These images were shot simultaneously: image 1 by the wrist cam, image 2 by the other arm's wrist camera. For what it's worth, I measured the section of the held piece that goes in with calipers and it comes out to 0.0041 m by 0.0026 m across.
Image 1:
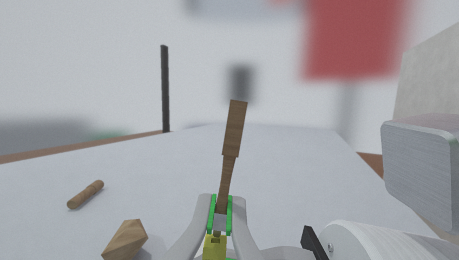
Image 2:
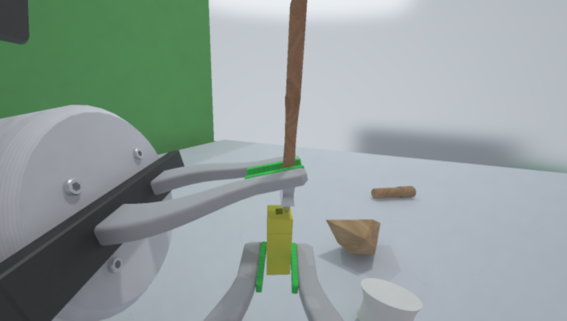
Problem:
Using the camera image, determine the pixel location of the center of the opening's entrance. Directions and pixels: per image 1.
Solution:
[215, 240]

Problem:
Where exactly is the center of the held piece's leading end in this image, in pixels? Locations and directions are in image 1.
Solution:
[216, 236]

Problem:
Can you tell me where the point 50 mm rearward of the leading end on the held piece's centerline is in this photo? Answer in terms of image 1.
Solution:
[231, 146]

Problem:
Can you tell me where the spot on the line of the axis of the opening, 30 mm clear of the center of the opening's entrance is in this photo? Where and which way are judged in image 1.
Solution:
[220, 186]

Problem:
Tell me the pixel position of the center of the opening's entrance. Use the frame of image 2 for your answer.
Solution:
[279, 211]

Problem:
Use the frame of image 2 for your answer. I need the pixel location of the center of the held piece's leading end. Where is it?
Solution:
[286, 211]

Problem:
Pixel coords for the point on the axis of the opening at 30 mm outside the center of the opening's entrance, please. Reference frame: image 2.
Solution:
[281, 140]

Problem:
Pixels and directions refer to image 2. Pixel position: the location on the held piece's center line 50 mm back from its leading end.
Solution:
[293, 83]

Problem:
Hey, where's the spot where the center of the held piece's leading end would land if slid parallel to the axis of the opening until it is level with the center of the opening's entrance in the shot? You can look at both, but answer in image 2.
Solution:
[286, 211]

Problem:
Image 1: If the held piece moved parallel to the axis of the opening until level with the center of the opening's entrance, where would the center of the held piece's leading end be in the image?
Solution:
[216, 236]

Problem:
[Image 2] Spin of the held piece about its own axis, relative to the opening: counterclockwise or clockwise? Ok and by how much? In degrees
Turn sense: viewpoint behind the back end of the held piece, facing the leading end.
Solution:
Can't tell exactly from this view: probably between 14° clockwise and 16° counterclockwise. I'd look again from closer, or from another side.

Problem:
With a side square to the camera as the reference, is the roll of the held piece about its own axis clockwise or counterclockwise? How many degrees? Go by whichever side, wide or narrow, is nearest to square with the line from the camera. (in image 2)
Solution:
Can't tell exactly from this view: probably between 9° clockwise and 35° counterclockwise. A closer look or another angle would help.

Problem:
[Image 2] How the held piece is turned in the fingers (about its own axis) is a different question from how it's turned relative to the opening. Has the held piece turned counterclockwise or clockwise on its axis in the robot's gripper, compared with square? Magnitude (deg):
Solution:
Hard to tell from this view: somewhere between 14° clockwise and 16° counterclockwise. A closer look or another angle would help.

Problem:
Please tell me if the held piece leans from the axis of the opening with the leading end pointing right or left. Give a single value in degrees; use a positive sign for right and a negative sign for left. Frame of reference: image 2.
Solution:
-1

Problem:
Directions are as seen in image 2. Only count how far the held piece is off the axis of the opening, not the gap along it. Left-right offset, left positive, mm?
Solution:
-2.8 mm

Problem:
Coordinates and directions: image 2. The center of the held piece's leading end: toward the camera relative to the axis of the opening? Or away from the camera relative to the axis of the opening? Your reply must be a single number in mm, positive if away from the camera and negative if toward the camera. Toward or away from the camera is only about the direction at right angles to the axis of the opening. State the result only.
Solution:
+0.1

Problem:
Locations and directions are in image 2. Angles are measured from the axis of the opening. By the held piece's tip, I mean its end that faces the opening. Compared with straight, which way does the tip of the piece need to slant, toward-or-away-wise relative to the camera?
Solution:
Toward the camera

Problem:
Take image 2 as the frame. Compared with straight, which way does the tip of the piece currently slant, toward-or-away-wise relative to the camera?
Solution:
Away from the camera
